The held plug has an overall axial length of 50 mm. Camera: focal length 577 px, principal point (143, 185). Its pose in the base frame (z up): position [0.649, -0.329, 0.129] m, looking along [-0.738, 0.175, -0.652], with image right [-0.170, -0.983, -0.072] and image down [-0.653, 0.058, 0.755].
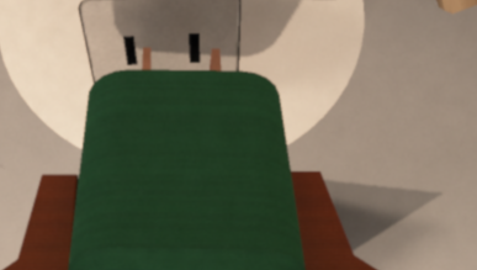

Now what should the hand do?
Swing the held plug's rear end 3° left and 5° toward the camera, pivoting on its leading end. Twist it 5° counterclockwise, as seen from its rear end. Move the held plug 3.7 mm left and 1.7 mm away from the camera. Then push it straight in.
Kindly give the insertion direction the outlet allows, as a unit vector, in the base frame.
[0.00, 0.00, -1.00]
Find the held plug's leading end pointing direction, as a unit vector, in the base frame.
[0.10, 0.03, -0.99]
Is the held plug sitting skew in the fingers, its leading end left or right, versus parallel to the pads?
right
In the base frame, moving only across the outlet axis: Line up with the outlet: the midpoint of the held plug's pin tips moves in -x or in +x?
-x
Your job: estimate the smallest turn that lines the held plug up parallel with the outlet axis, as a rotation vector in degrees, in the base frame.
[-1, 6, 0]
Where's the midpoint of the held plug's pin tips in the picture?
(180, 59)
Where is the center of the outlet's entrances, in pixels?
(162, 49)
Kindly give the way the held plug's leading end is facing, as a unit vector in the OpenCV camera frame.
[0.03, -0.81, 0.58]
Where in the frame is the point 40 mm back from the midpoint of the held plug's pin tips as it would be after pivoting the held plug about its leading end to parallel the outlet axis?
(172, 229)
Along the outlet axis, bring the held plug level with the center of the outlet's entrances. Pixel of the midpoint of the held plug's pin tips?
(181, 43)
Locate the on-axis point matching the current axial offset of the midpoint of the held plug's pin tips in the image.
(160, 65)
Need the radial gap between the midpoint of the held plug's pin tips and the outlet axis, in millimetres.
4.0 mm
